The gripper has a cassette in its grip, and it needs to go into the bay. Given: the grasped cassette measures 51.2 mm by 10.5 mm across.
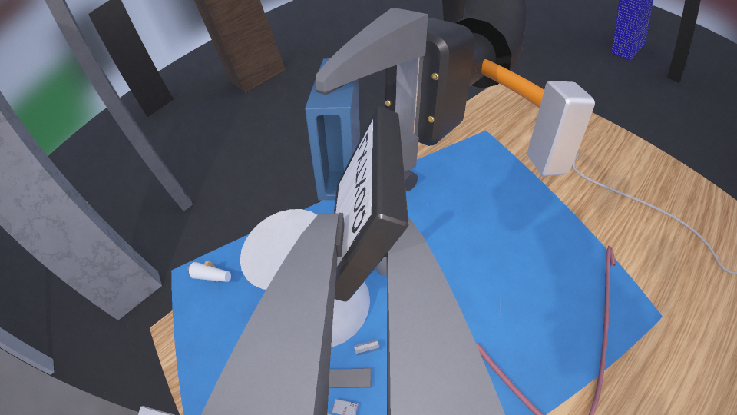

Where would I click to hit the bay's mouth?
[331, 159]
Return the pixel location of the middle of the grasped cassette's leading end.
[365, 151]
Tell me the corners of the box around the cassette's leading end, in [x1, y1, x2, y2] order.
[338, 106, 397, 189]
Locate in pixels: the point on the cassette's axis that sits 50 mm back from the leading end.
[362, 230]
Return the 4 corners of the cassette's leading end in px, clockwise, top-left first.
[379, 106], [397, 113], [354, 189], [338, 184]
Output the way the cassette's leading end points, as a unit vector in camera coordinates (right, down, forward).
[0.02, -0.70, 0.71]
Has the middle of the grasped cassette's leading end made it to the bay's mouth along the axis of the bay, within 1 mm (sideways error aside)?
No
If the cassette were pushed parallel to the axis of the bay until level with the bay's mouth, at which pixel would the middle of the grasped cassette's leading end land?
[366, 138]
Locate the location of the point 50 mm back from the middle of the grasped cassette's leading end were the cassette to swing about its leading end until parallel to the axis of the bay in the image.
[362, 230]
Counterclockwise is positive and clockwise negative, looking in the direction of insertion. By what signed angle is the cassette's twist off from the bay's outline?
-24.6°
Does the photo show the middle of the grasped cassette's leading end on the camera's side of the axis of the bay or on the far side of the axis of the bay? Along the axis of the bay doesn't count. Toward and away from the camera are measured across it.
Camera's side
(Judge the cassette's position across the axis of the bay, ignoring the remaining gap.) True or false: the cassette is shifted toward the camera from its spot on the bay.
True
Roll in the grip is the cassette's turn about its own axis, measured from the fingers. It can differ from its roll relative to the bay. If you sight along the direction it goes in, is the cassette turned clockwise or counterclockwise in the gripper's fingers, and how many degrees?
Clockwise, 24.6 degrees
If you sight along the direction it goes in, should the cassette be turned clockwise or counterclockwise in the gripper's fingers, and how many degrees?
Counterclockwise, 24.6 degrees
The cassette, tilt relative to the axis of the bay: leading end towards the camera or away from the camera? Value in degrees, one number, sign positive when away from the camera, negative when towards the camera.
0.0
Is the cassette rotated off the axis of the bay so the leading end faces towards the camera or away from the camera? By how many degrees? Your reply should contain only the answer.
0.0°
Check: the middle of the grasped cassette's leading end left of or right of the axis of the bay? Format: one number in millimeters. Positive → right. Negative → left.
16.4
